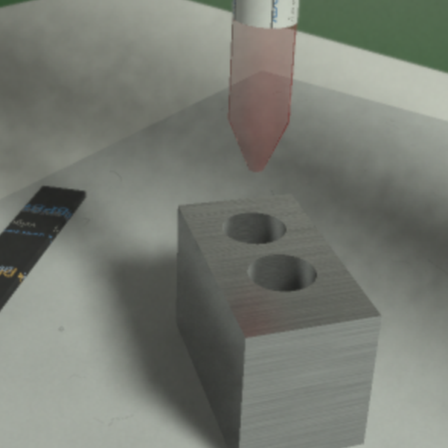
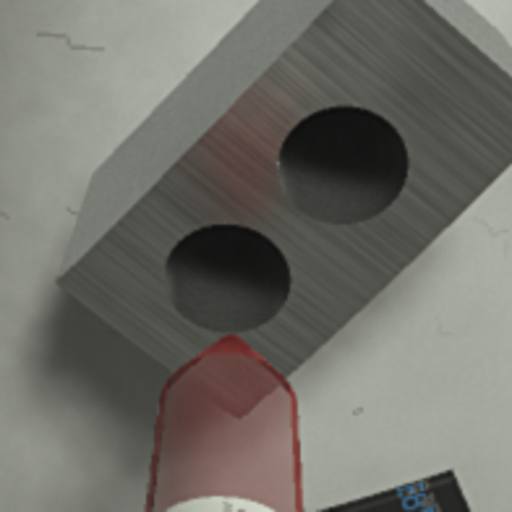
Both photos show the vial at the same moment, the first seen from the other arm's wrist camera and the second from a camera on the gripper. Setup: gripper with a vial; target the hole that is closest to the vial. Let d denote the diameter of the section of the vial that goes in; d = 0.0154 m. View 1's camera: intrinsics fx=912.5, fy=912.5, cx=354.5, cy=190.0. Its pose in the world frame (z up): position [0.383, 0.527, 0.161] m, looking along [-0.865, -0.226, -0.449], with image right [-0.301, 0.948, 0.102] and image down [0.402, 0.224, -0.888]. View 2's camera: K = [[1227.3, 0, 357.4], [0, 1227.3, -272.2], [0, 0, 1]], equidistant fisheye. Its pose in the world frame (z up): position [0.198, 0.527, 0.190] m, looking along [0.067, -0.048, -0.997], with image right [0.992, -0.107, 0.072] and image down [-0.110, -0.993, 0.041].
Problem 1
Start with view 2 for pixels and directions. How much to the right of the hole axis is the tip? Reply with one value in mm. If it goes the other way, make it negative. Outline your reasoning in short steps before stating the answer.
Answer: Tip at (231, 347), hole at (227, 279)
Gap along the axis ≈ 18.0 mm
Pushed straight in, it lands at (234, 280)
Its miss has a component of 7.0 px right
Scale that way ≈ 7.45 px/mm
Offset = 7.0 / 7.45 = 0.9 mm
Final answer: 0.9
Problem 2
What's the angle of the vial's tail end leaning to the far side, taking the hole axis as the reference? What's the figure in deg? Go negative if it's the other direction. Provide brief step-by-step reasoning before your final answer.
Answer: Tip at (231, 347)
30 mm back along its center line: (225, 495)
If it were straight, that would be at (225, 495)
The difference has a component of 0.0 px to the near side
At about 7.42 px/mm, that's 0.0 / 7.42 = 0.0 mm
Its tail end leans asin(0.0 / 30) = 0° that way
Final answer: 0
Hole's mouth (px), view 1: (254, 227)
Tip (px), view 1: (255, 168)
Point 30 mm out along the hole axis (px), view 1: (260, 125)
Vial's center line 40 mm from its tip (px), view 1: (264, 18)
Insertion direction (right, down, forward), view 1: [-0.10, 0.89, 0.45]
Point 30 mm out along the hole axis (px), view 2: (220, 399)
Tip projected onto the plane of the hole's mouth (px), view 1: (252, 229)
